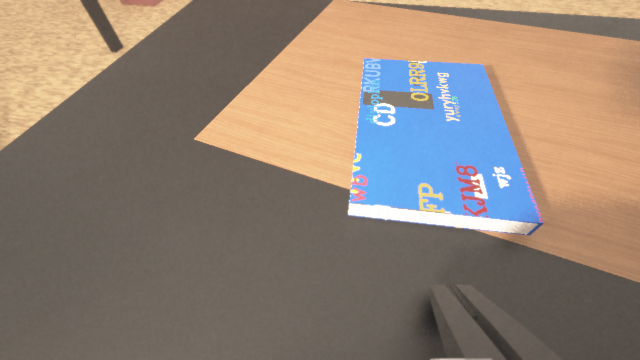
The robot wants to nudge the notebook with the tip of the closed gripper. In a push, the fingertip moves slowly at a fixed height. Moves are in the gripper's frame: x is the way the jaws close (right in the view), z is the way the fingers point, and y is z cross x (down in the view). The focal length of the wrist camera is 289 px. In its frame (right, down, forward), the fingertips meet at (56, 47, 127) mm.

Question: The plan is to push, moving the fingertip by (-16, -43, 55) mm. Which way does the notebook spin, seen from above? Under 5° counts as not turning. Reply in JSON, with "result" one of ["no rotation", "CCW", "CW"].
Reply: {"result": "CW"}

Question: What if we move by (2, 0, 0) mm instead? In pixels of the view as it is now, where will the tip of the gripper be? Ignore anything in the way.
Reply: (452, 288)

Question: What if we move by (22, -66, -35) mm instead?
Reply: (609, 146)
